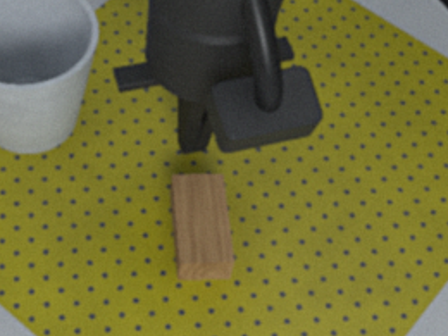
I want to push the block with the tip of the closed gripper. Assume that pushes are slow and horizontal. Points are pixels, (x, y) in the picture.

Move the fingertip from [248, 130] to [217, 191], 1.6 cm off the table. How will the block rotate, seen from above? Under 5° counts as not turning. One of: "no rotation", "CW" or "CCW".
no rotation
